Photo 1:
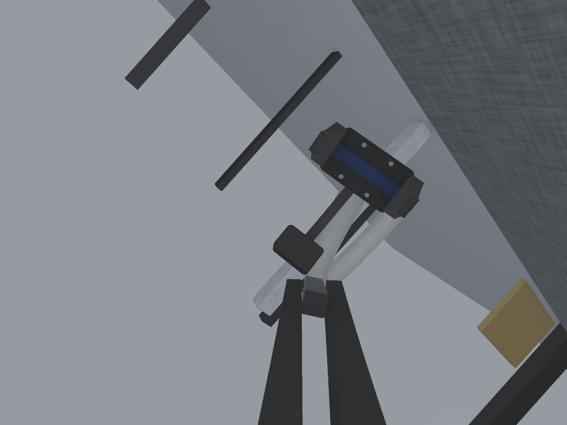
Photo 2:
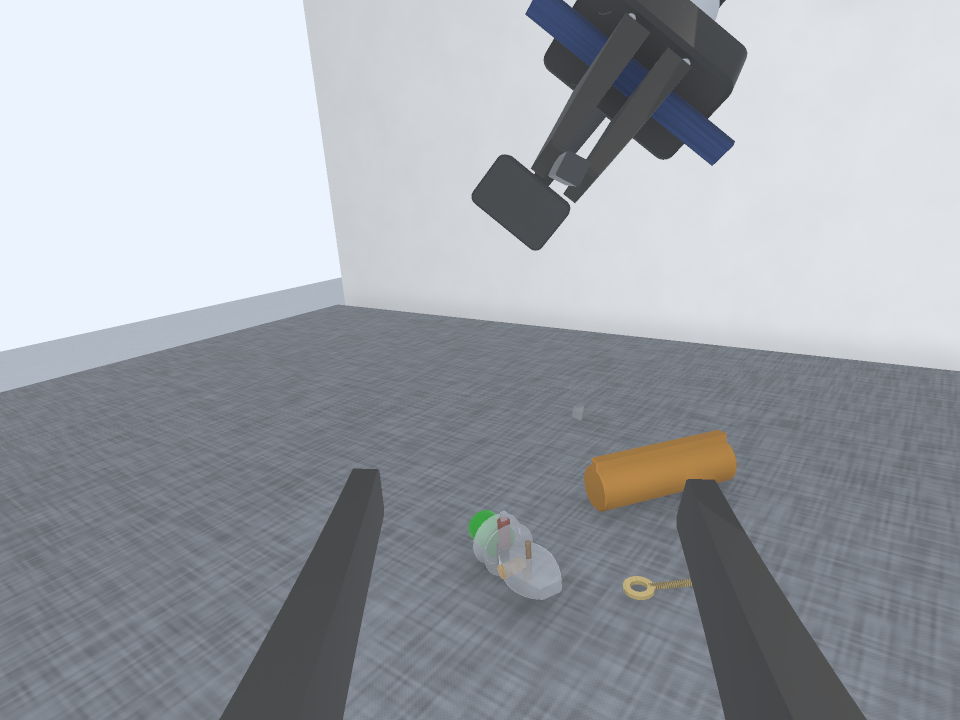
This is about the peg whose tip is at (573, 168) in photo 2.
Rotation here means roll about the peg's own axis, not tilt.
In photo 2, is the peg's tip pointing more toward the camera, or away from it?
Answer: toward
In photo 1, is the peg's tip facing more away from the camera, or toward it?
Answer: away
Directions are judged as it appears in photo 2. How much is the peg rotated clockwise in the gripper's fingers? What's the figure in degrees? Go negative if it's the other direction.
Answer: -10
